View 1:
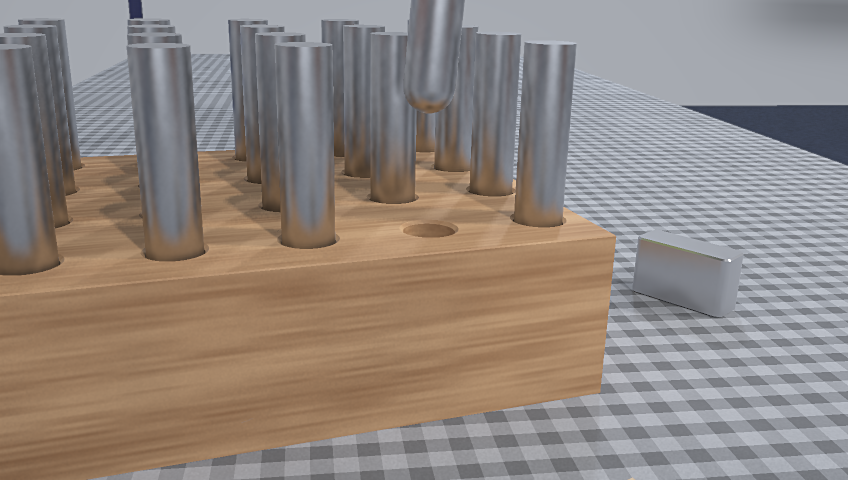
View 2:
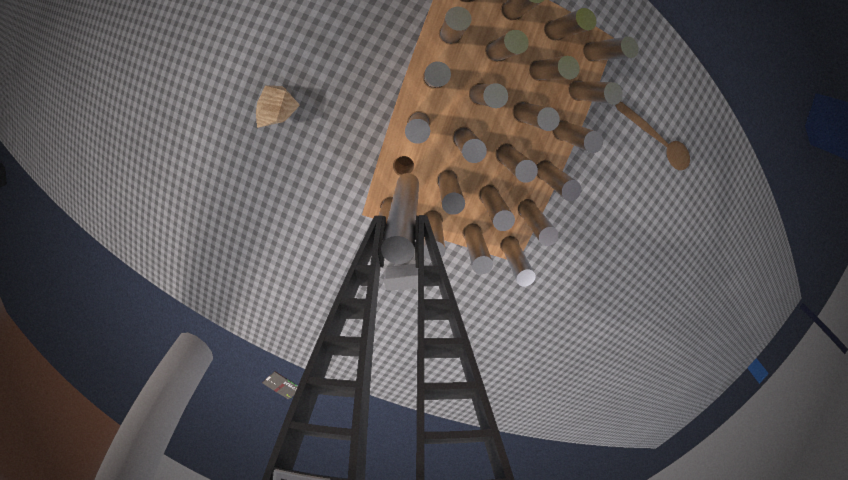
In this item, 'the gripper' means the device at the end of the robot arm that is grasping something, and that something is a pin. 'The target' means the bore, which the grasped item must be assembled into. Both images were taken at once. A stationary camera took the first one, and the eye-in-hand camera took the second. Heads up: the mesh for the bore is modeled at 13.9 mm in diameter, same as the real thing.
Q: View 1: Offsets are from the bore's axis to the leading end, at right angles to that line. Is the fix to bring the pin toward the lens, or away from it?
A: Toward the lens, 4.6 mm.
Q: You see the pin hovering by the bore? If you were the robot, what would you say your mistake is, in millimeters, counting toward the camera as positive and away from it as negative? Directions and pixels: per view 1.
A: -4.6 mm
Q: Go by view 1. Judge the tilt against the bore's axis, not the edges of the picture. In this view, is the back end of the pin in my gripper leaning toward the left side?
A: No
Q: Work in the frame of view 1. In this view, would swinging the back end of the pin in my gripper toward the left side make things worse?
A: No
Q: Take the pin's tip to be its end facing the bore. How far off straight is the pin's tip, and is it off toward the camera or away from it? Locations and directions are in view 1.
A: 2°, toward the camera
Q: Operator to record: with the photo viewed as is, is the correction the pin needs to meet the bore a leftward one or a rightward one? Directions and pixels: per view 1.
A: Rightward
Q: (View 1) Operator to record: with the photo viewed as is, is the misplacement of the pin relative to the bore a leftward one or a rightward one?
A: Leftward
